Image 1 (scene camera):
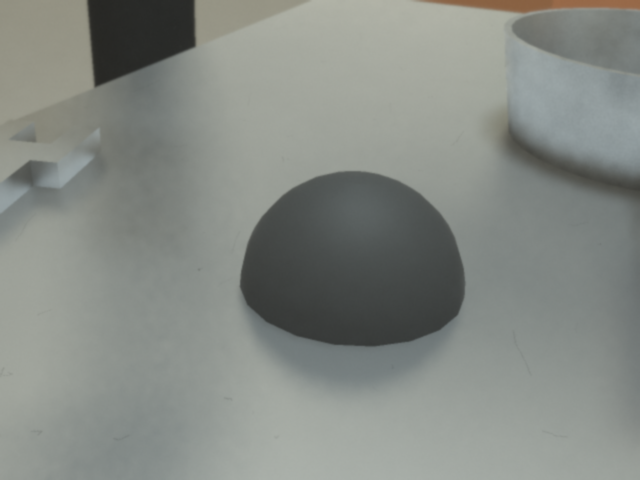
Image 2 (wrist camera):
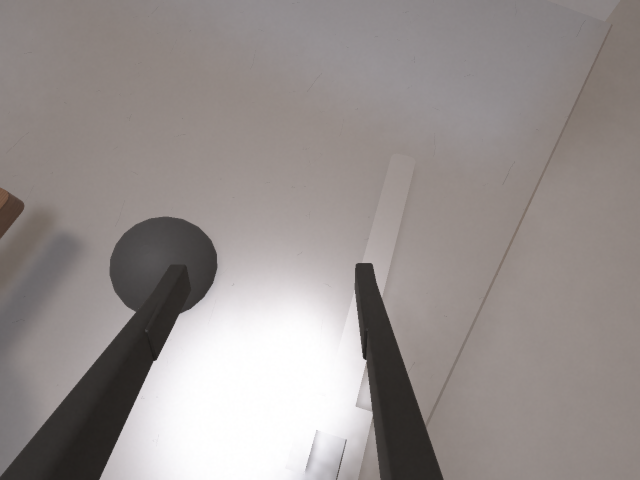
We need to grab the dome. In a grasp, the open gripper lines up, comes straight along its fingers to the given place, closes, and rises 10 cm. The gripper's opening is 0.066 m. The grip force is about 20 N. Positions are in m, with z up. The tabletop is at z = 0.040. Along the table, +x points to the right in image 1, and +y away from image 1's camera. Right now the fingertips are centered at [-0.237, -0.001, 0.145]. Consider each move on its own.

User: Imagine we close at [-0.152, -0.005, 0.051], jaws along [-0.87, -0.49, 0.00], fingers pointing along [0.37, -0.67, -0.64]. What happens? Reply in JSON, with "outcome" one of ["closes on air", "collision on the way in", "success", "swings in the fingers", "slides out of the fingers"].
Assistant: {"outcome": "slides out of the fingers"}

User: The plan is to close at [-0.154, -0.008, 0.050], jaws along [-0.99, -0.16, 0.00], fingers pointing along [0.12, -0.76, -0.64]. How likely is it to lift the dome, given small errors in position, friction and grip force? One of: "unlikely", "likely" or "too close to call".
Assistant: unlikely
